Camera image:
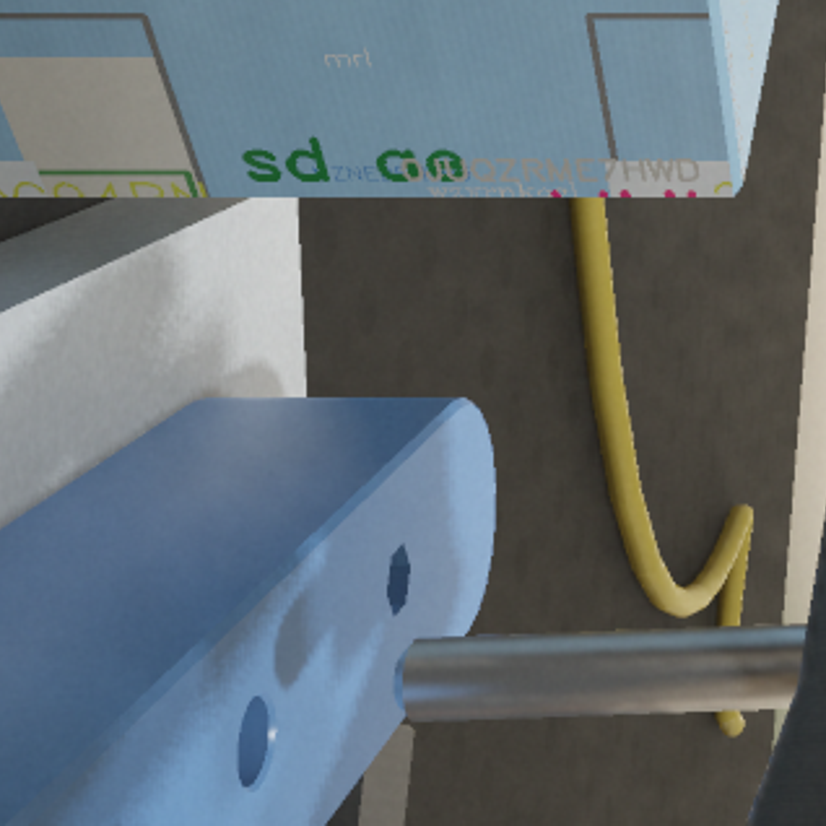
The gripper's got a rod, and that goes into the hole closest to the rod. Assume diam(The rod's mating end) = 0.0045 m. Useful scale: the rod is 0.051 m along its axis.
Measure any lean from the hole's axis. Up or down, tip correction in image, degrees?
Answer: Up 2.0°

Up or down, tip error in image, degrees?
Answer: Down 2.0°

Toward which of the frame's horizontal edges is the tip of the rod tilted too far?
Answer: Toward the bottom edge

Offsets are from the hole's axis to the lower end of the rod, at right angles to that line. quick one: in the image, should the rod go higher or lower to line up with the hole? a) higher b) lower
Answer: b

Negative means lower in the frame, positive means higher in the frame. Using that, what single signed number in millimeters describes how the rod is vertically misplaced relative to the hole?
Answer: +3.2 mm

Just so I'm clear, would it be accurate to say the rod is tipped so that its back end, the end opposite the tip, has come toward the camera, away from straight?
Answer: Yes

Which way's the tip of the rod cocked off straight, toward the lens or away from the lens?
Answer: Away
